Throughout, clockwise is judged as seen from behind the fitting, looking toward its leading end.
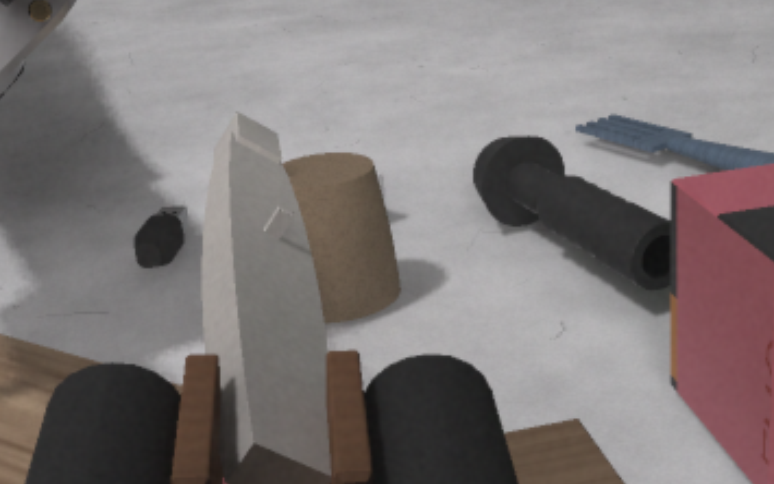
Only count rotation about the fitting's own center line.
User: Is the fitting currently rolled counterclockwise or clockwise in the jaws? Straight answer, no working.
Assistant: clockwise
